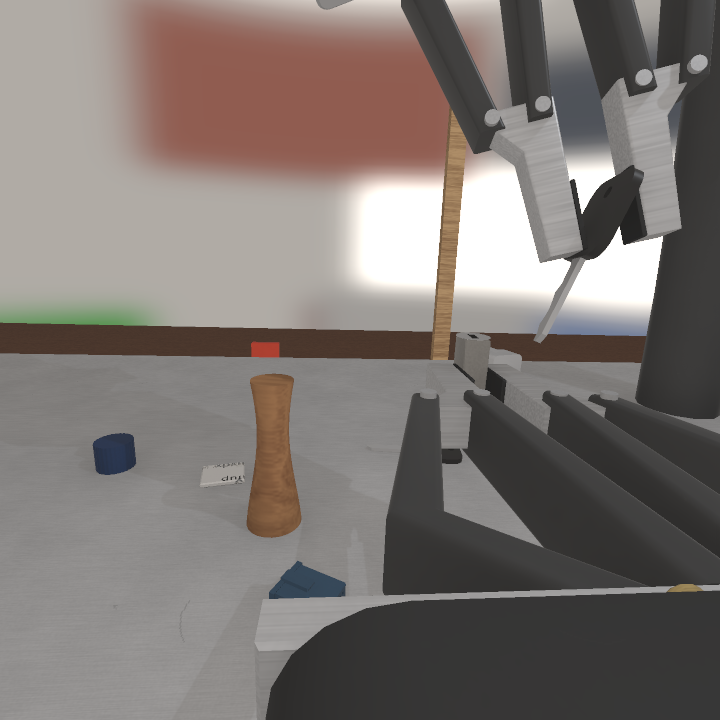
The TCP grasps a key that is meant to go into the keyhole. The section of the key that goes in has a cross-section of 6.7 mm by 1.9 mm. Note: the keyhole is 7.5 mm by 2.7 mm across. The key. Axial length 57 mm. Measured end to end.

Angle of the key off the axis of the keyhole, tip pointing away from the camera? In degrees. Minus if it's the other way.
-12
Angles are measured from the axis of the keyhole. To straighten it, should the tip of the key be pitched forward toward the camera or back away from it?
The tip should be pitched back away from the camera.
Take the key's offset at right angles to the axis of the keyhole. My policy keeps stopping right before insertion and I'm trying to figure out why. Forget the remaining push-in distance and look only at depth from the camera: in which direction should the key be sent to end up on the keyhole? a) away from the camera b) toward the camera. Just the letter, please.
a
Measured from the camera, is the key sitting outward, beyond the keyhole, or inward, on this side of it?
Inward
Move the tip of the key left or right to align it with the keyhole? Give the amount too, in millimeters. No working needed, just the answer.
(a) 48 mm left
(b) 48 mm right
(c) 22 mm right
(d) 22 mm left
d
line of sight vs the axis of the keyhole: 78°
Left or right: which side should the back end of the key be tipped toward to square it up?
Left
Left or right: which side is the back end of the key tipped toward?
Right
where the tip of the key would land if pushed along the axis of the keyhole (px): [535, 348]
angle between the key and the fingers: 36°
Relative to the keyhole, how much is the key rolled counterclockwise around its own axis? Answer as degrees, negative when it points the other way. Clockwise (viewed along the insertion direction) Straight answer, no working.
-8
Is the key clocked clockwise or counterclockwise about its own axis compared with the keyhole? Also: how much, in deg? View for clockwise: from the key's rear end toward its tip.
clockwise, 8°
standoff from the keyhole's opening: 2 mm
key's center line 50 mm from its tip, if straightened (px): [560, 182]
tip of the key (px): [536, 341]
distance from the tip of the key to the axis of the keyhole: 23 mm
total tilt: 22°
